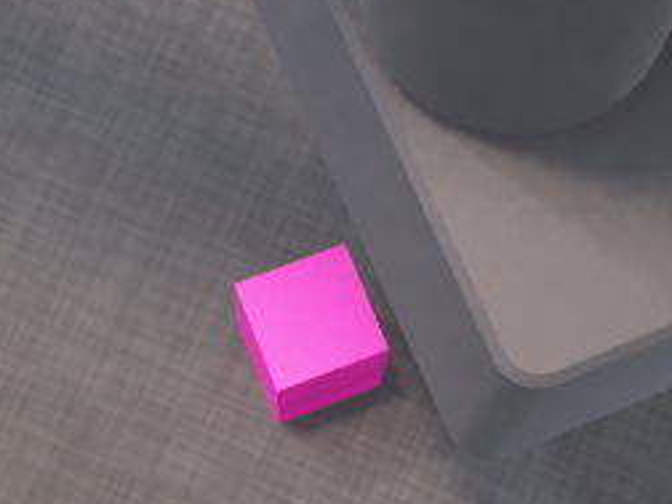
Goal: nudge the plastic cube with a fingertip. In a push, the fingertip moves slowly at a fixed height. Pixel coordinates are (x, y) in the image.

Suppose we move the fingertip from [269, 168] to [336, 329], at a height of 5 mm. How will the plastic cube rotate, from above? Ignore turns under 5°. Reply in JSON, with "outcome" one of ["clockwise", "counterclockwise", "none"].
{"outcome": "clockwise"}
